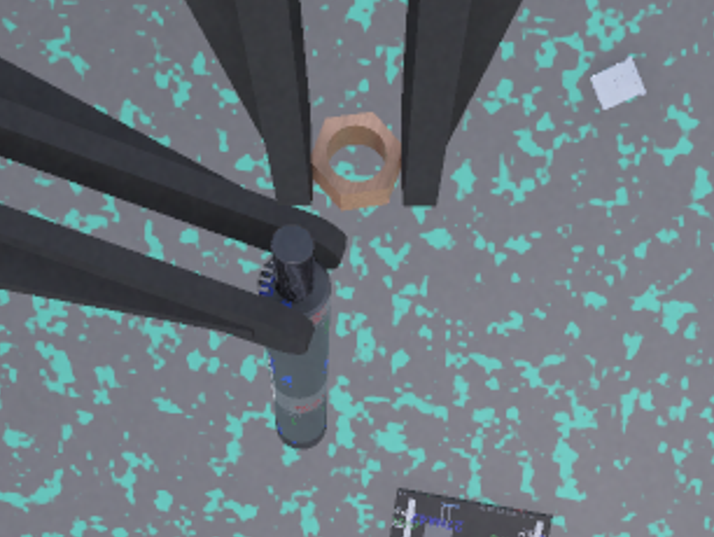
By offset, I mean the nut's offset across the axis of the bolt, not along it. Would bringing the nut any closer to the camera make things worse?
No

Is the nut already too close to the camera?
No

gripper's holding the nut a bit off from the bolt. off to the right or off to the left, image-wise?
to the right
